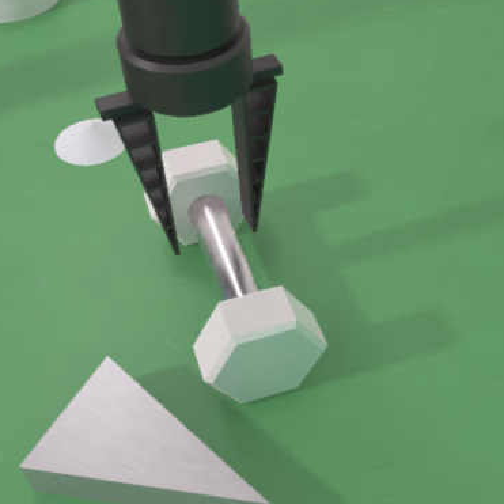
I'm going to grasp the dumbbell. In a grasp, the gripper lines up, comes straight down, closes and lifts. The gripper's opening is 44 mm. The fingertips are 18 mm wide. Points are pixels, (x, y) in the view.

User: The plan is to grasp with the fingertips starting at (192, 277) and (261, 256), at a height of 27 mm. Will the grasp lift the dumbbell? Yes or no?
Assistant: Yes
